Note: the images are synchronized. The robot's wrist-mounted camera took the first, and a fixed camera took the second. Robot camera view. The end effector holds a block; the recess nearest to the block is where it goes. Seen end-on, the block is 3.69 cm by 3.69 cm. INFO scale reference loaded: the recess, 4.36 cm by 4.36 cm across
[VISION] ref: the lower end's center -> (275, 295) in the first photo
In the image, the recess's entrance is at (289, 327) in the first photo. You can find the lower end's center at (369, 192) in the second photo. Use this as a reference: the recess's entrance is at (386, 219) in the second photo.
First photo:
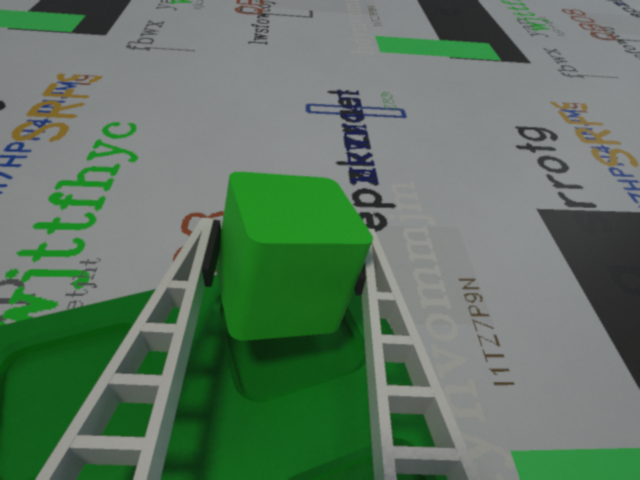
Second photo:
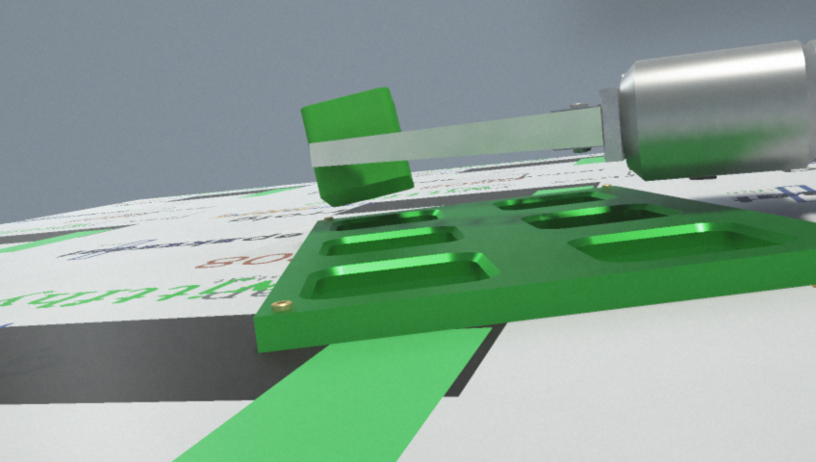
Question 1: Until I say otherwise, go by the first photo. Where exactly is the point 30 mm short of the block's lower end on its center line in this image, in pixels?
(294, 224)
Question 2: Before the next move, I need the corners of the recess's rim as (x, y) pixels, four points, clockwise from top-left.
(215, 295), (322, 268), (369, 361), (245, 402)
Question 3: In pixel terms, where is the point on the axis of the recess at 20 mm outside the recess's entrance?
(291, 293)
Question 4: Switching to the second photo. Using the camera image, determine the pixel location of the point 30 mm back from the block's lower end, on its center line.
(353, 123)
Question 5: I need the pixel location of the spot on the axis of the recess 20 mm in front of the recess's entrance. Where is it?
(381, 172)
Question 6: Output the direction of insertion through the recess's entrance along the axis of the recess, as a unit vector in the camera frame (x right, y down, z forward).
[0.11, 0.99, 0.11]
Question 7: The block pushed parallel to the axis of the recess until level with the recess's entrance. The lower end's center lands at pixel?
(372, 222)
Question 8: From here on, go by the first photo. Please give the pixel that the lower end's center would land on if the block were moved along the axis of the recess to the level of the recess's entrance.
(275, 316)
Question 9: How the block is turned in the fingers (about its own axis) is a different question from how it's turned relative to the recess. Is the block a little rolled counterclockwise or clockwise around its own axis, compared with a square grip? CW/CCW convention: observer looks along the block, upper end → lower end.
Counterclockwise
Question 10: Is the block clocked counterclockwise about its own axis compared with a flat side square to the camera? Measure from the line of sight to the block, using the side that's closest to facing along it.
Yes
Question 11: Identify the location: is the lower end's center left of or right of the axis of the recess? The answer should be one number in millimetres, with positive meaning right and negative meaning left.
-5.1
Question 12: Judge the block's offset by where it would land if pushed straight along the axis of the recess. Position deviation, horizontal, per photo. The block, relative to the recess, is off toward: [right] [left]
Left
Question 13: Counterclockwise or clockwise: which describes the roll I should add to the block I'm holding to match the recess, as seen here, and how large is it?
Counterclockwise, 5°.
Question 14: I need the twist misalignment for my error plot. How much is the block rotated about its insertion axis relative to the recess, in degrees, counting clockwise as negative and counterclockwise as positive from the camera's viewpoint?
-5°
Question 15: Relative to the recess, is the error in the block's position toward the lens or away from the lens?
Away from the lens
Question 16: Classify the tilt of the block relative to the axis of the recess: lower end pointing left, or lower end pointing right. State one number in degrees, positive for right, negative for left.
-10
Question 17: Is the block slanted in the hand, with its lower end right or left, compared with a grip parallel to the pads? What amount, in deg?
Left, 9 degrees
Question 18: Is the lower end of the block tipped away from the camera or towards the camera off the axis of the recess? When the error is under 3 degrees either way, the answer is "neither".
Towards
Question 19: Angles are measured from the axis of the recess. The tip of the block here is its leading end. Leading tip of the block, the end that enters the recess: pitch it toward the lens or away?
Away
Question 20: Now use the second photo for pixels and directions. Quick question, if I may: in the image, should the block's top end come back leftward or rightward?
It should come back 6° rightward.
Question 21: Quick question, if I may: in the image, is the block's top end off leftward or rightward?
It is off 6° leftward.
